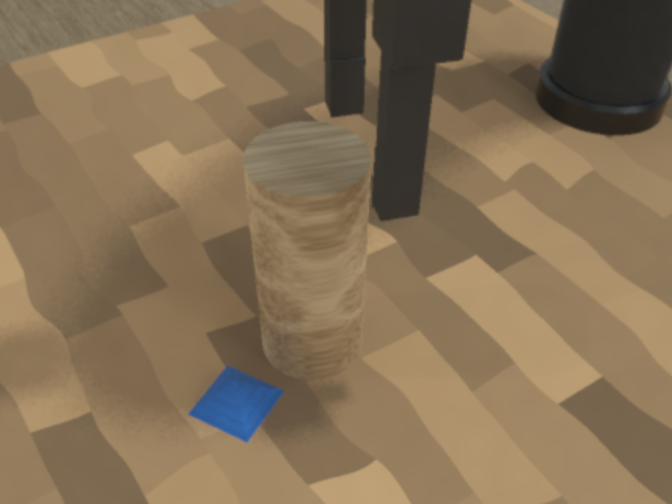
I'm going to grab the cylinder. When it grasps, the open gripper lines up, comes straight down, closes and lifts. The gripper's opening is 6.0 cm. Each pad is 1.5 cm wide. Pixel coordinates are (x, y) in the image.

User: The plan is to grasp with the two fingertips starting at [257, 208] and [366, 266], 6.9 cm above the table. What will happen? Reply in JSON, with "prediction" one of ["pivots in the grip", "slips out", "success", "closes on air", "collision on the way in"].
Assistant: {"prediction": "success"}
